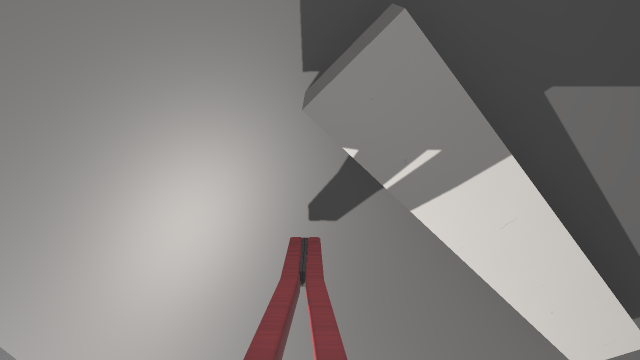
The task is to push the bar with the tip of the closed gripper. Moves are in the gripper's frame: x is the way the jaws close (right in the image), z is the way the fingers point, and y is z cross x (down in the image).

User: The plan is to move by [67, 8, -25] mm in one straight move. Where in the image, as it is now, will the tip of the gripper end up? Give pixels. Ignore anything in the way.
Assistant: [453, 300]

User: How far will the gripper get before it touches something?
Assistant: All the way

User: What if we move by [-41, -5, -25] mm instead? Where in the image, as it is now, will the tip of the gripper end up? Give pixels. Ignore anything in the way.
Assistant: [206, 278]

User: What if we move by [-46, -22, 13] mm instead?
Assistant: [213, 194]

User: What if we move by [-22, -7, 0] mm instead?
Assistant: [260, 235]
